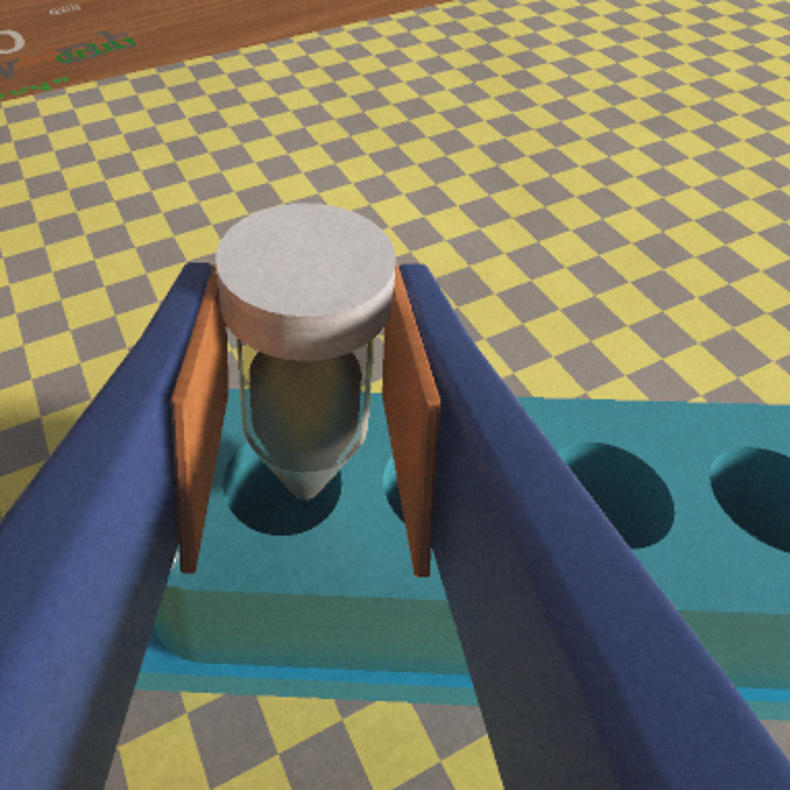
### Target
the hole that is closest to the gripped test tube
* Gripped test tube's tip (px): (304, 486)
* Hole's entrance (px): (282, 480)
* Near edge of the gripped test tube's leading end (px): (305, 499)
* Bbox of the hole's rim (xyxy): [222, 432, 341, 535]
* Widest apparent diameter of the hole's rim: 119 px
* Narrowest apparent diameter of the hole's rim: 103 px
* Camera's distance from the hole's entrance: 15.8 cm
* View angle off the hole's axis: 35 degrees
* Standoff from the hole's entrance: 0 mm
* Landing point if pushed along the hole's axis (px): (304, 487)
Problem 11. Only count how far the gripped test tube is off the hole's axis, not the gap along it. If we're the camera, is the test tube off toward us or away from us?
toward us
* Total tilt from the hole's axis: 0 degrees
